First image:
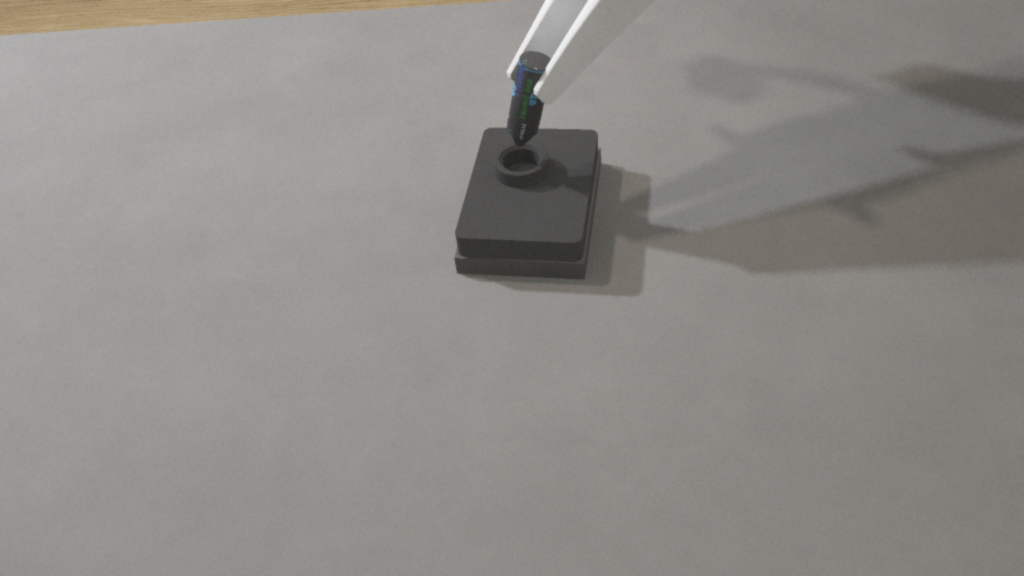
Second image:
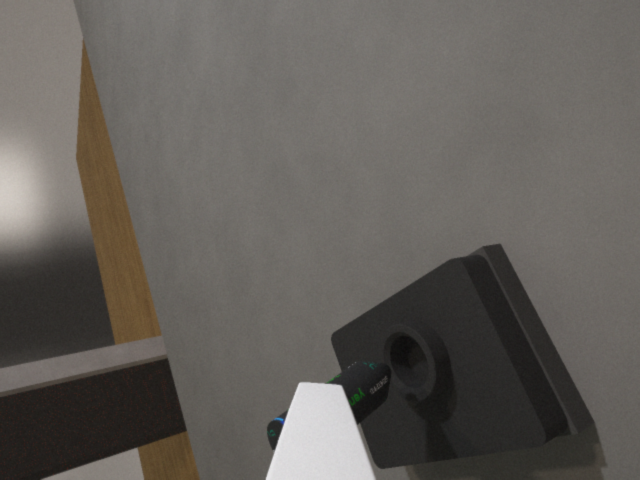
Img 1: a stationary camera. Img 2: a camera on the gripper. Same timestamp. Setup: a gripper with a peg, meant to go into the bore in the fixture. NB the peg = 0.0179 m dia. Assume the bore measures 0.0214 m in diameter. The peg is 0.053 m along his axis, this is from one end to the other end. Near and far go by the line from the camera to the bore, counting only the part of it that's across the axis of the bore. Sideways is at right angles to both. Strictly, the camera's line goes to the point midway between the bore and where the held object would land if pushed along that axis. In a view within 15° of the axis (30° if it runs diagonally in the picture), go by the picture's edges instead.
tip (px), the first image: (519, 143)
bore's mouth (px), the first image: (520, 157)
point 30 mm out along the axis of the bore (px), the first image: (516, 113)
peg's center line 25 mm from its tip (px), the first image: (526, 105)
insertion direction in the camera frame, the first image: [0.09, 0.70, 0.71]
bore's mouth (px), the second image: (404, 363)
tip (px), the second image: (385, 369)
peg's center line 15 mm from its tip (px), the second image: (361, 388)
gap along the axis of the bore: 10 mm
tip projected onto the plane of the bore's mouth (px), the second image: (404, 363)
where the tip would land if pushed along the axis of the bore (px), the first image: (520, 158)
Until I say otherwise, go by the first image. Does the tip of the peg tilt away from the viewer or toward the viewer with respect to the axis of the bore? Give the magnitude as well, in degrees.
0 degrees
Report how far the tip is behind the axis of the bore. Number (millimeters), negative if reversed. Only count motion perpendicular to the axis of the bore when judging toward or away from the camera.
0
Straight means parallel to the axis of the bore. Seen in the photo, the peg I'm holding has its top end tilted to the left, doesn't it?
No
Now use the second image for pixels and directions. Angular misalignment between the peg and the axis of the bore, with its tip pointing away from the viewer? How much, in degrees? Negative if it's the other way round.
3
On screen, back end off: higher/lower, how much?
Lower, 13°
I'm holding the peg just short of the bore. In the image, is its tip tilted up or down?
Up
